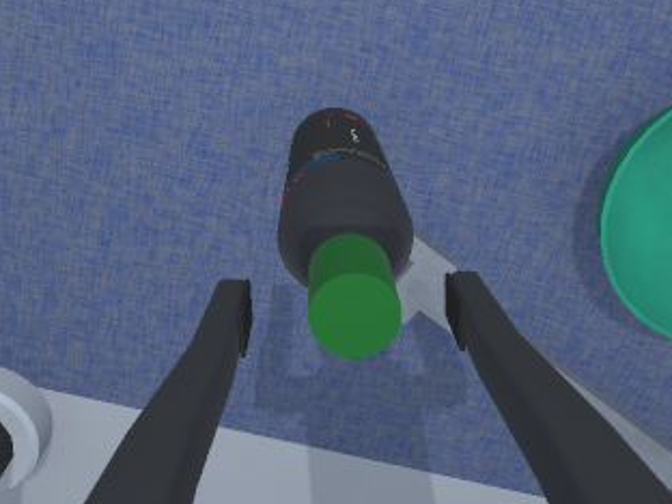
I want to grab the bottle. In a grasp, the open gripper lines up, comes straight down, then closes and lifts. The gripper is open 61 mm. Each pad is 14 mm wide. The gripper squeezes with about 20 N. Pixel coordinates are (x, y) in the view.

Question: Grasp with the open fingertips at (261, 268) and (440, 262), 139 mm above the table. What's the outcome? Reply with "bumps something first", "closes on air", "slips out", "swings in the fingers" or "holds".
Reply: holds
